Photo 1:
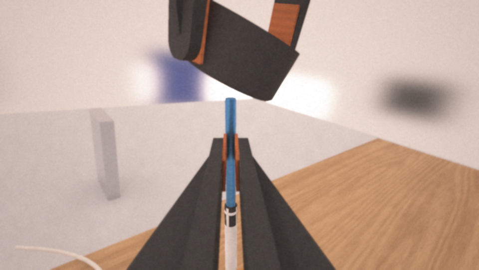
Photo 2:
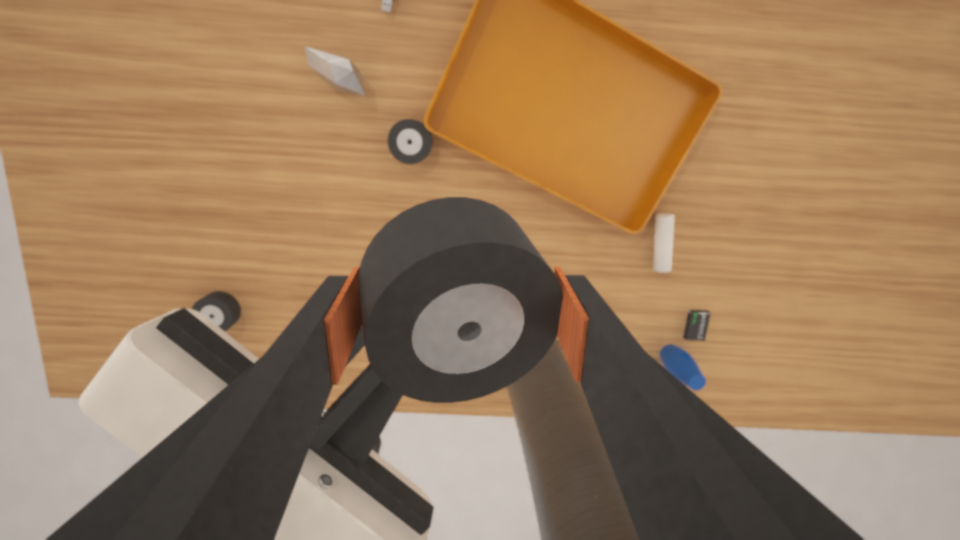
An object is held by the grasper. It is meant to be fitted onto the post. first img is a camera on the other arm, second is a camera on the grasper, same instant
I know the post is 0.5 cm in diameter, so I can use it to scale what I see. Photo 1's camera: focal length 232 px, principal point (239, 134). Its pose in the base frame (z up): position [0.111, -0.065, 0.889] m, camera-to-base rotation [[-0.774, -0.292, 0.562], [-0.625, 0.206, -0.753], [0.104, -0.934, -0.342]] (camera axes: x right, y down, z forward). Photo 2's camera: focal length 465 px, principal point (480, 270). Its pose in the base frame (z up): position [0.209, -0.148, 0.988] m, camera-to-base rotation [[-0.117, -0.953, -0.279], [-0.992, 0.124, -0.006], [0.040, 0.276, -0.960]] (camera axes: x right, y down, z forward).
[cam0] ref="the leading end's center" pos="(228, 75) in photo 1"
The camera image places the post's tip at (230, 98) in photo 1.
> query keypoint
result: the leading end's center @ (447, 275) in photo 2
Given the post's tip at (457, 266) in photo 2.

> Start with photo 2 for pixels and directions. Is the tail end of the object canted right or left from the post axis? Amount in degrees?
Right, 18°
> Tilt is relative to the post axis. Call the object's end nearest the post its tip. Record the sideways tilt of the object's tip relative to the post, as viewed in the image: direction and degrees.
Left, 18°
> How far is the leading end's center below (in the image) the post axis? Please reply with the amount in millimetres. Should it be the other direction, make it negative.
0.0
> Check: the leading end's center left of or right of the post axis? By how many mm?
Left, 1.5 mm
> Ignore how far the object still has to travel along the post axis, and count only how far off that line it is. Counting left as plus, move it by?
-1.5 mm
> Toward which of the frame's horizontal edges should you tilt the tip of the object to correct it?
Toward the bottom edge
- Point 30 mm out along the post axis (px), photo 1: (230, 22)
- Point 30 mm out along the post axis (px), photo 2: (443, 300)
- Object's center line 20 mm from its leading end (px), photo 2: (468, 327)
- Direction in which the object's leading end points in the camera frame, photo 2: [-0.27, -0.54, 0.80]
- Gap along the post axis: 9.7 mm
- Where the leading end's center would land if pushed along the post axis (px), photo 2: (451, 266)
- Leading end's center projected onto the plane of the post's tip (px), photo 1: (228, 98)
